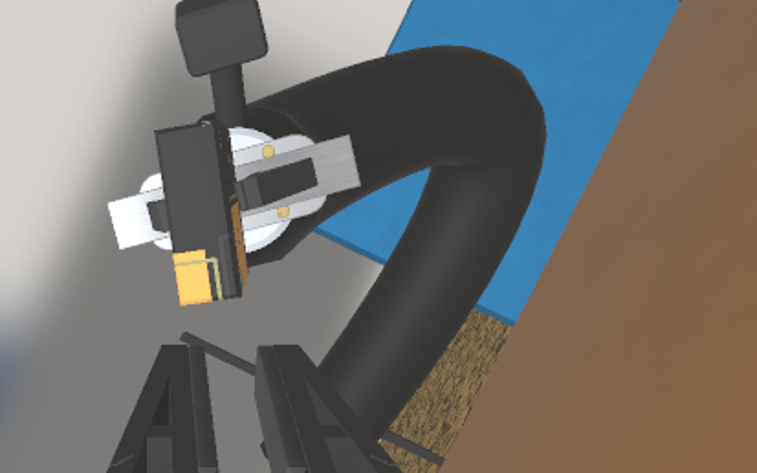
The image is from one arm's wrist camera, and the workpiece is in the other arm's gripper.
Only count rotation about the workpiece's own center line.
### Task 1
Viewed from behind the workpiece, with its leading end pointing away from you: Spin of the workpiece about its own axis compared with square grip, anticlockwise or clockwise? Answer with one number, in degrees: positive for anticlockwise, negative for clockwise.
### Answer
+6

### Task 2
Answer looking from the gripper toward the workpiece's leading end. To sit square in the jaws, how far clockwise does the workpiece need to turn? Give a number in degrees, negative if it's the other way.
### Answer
+6

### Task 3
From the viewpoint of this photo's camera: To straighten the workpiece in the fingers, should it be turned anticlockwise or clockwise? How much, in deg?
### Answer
6° anticlockwise
